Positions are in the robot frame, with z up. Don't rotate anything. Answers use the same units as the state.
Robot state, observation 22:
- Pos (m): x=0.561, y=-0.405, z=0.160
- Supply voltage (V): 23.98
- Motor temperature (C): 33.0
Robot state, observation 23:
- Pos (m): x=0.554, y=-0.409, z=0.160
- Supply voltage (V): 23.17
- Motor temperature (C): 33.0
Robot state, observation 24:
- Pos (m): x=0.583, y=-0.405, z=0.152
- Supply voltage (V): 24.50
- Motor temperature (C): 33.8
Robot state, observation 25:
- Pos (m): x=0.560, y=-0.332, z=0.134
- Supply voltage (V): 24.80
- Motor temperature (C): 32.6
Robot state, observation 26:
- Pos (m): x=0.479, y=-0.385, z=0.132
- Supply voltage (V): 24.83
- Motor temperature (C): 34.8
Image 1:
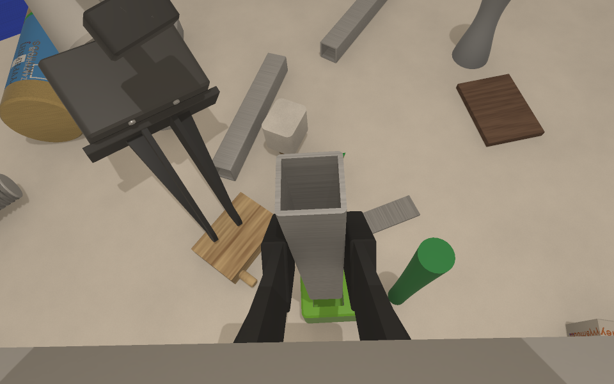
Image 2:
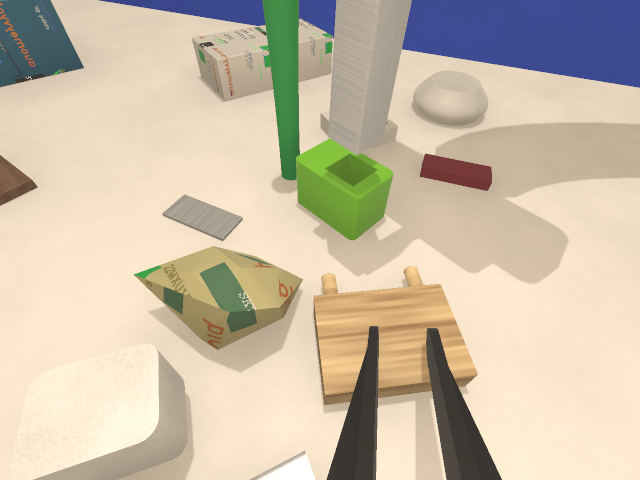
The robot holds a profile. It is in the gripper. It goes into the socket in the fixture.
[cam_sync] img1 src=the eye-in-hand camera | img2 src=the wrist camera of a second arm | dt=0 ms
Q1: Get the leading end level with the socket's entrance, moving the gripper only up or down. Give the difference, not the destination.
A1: x=0.000, y=0.000, z=-0.020

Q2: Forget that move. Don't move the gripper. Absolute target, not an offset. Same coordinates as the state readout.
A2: x=0.479, y=-0.385, z=0.132
